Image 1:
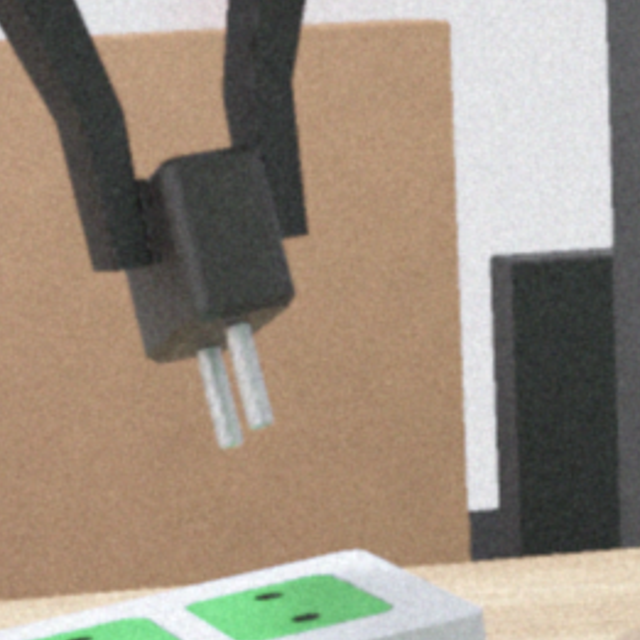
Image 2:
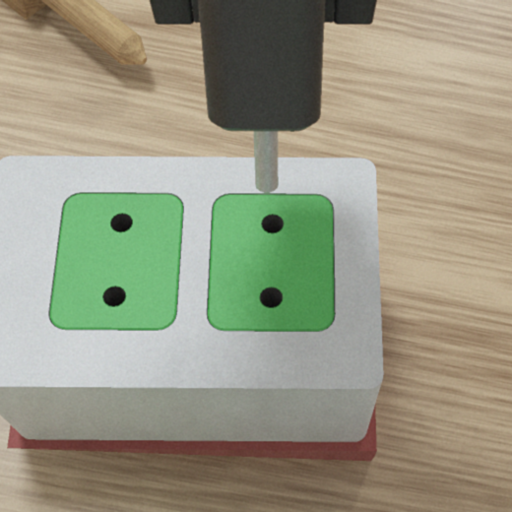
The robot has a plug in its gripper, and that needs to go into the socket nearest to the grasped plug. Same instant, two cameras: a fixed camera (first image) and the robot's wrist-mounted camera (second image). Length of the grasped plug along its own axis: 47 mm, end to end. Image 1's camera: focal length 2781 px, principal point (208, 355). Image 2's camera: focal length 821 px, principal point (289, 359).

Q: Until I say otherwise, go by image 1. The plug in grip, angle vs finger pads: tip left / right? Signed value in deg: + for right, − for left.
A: 0
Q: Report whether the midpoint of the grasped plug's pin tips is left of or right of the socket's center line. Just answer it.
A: left
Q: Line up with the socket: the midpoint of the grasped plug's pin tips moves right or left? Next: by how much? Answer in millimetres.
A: right, 2.4 mm
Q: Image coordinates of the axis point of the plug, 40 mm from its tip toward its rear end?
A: (191, 217)
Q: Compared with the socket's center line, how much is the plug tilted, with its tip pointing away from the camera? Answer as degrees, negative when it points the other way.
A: -18
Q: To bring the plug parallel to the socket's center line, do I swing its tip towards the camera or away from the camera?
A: away
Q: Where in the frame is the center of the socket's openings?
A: (286, 606)
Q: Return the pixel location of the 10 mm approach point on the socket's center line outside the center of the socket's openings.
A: (278, 551)
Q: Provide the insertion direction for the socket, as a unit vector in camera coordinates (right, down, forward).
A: [0.15, 0.98, 0.16]
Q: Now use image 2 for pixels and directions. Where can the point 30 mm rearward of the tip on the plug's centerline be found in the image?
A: (264, 10)
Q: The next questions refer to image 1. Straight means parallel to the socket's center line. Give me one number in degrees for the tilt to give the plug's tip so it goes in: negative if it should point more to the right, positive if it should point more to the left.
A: +6°
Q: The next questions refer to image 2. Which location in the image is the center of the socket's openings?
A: (271, 259)
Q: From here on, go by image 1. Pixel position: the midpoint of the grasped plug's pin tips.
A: (246, 437)
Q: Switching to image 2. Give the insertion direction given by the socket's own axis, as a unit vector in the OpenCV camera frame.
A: [0.00, 0.37, 0.93]
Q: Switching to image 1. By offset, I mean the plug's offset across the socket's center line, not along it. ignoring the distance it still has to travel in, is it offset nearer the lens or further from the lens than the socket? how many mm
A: further from the lens, 6.5 mm
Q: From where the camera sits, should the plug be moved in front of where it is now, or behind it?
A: in front
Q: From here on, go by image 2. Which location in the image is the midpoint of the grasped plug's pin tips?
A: (267, 157)
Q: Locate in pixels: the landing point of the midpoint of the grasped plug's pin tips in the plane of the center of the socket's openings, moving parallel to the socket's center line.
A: (270, 233)
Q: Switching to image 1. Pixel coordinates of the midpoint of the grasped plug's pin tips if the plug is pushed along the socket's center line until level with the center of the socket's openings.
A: (271, 599)
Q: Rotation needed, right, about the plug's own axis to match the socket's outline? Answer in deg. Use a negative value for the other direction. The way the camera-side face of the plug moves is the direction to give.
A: 0
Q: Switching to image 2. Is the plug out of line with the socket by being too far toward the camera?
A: No
